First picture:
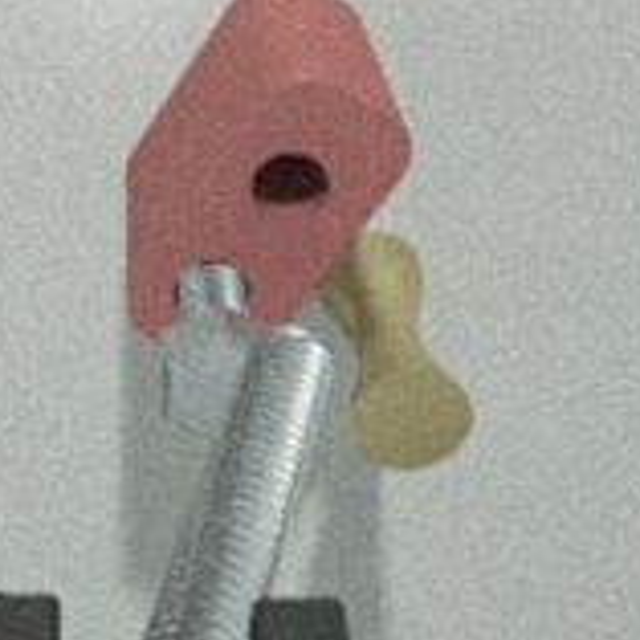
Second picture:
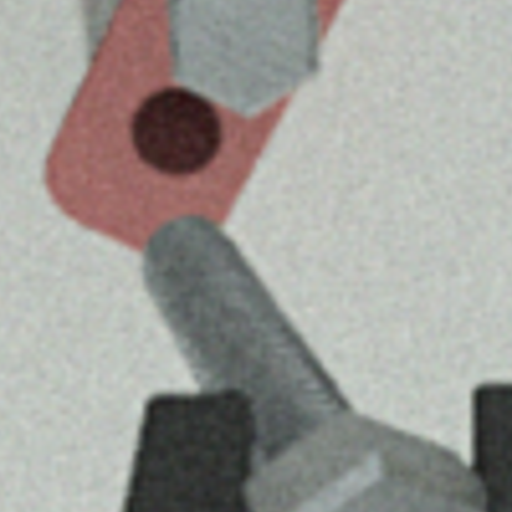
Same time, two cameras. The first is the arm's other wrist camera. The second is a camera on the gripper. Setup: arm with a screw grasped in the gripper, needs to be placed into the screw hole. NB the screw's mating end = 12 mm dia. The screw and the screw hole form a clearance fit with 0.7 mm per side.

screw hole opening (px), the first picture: [289, 188]
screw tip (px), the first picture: [290, 360]
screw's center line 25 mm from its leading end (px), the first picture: [254, 470]
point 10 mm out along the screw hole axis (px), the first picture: [296, 216]
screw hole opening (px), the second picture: [176, 132]
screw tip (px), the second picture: [187, 261]
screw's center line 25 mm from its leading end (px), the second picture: [235, 338]
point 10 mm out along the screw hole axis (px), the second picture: [171, 152]
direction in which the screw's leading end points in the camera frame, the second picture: [-0.26, -0.35, 0.90]
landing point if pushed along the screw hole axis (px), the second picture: [213, 132]
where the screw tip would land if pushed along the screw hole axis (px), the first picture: [257, 186]
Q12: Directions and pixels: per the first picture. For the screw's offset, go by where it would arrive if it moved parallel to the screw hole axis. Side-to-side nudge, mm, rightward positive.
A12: 5.1 mm
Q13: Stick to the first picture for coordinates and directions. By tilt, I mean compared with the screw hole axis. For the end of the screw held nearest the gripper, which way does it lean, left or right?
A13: left
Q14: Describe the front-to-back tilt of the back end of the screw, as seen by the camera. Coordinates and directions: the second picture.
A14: Leaning toward the camera
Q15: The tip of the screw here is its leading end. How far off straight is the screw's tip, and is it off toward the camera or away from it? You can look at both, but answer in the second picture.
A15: 5°, away from the camera
